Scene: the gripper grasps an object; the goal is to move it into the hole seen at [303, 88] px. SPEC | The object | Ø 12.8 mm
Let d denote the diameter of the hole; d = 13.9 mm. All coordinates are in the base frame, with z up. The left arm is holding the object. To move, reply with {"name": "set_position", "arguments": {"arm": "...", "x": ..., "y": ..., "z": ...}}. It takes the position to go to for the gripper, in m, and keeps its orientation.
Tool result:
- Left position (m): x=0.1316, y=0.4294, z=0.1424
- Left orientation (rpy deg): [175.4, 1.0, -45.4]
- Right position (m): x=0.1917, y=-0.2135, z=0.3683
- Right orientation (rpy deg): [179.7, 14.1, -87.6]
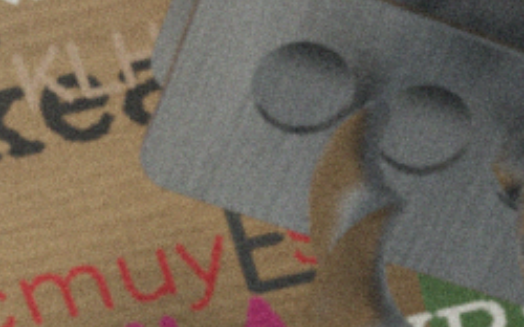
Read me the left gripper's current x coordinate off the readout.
0.1316 m
